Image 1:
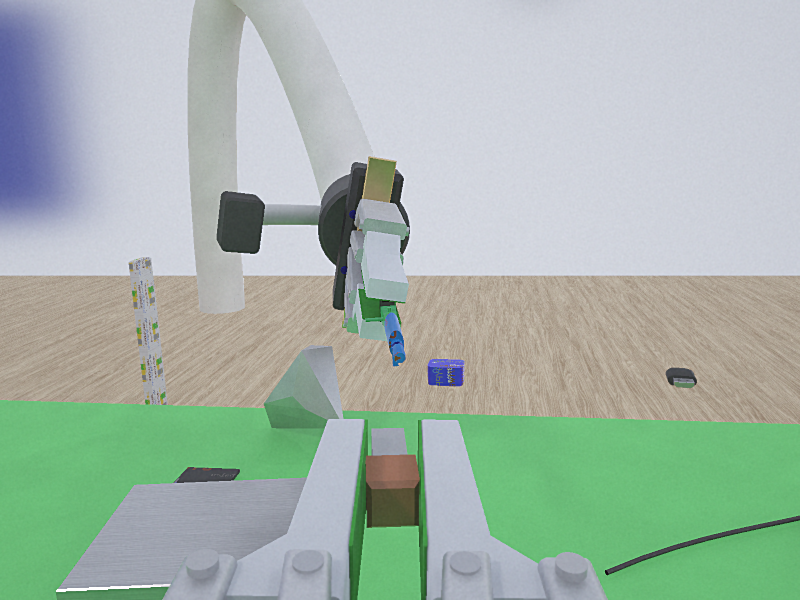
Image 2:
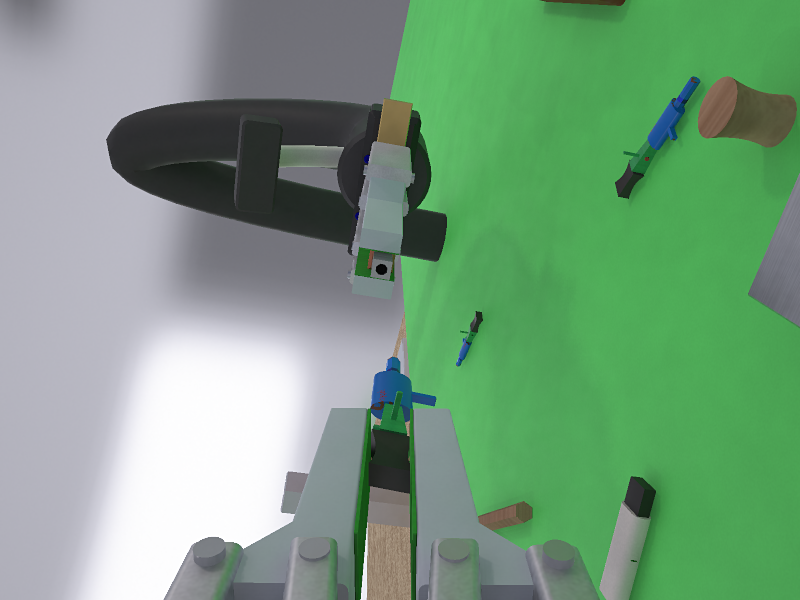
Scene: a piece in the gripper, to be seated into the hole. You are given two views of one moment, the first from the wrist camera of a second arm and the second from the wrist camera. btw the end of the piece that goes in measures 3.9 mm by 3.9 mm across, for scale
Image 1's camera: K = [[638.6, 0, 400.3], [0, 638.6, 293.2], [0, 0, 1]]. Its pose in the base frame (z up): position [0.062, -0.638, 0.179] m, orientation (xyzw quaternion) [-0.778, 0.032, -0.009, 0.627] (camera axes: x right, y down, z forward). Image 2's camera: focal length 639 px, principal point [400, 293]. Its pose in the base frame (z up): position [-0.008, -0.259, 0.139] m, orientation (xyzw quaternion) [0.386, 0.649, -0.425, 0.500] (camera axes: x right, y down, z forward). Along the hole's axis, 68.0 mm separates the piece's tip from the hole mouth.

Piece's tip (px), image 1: [400, 358]
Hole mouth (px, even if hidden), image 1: [387, 442]
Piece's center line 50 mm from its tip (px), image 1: [387, 310]
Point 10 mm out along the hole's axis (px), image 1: [385, 422]
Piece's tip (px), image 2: [393, 362]
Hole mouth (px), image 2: [381, 269]
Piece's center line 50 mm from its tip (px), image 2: [390, 450]
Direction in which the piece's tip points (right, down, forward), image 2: [0.00, -0.29, 0.96]
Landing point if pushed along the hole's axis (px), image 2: [392, 288]
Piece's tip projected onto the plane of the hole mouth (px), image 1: [417, 462]
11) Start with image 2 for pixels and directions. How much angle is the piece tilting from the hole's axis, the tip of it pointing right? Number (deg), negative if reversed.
1
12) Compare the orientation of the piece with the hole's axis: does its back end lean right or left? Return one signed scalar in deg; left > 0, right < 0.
1
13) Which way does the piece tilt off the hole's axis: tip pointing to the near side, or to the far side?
Far side
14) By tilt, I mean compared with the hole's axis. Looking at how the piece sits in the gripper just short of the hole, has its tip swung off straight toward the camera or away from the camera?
Its tip has swung 3° away from the camera.
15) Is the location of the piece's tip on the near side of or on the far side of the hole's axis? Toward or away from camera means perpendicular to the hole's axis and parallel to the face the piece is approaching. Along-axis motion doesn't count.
Far side
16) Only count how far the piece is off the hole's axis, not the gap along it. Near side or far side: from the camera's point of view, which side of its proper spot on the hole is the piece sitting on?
Far side
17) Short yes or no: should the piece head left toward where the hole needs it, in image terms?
Yes
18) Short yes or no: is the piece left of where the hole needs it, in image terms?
No
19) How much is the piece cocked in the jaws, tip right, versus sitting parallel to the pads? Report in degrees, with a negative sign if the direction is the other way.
0
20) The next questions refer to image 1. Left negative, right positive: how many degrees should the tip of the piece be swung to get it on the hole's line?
-2°
